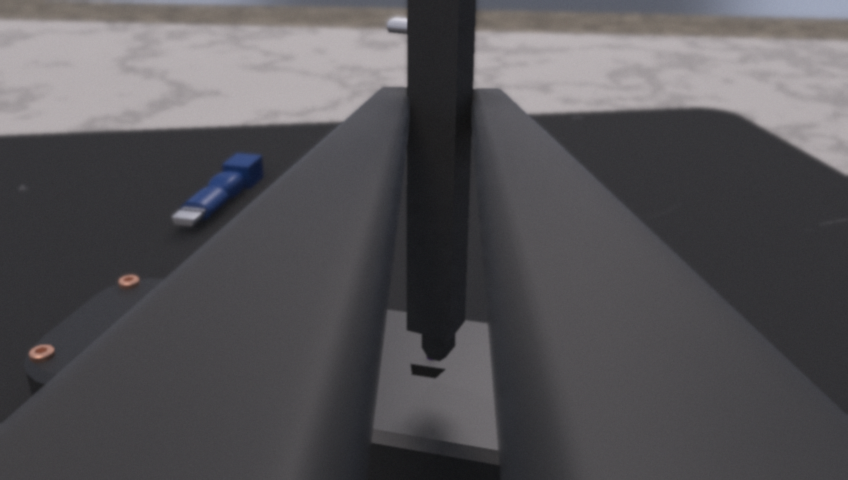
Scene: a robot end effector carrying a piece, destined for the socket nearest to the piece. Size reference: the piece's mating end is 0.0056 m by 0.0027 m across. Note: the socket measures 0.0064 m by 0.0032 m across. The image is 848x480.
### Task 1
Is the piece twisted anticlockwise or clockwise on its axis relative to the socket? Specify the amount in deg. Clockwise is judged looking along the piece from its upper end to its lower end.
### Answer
Clockwise, 10 degrees

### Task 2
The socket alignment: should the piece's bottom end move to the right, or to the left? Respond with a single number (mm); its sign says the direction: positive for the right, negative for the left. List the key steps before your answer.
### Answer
Lower end at [435, 357], socket at [425, 371]
Gap along the axis ≈ 6.5 mm
Pushed straight in, it lands at [434, 391]
Its miss has a component of 9.2 px to the right
Scale that way ≈ 5.97 px/mm
Offset = 9.2 / 5.97 = 1.5 mm
=> -1.5

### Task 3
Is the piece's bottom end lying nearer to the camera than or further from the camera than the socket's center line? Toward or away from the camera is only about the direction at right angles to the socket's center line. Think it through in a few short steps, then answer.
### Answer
Lower end at [435, 357], socket at [425, 371]
Gap along the axis ≈ 6.5 mm
Pushed straight in, it lands at [434, 391]
Its miss has a component of 19.5 px nearer to the camera
Scale that way ≈ 3.51 px/mm
Offset = 19.5 / 3.51 = 5.6 mm
=> Nearer

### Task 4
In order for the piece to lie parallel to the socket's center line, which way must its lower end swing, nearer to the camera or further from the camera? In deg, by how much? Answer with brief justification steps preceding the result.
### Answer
If it were straight, the piece would be seen about 56° from end-on
It's seen about 56° from end-on
Its upper end leans 56 - 56 = 0°
=> 0 degrees
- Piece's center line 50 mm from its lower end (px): [441, 45]
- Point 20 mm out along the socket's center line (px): [427, 267]
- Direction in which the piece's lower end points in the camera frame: [-0.01, 0.90, 0.43]
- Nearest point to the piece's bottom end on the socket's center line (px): [426, 338]
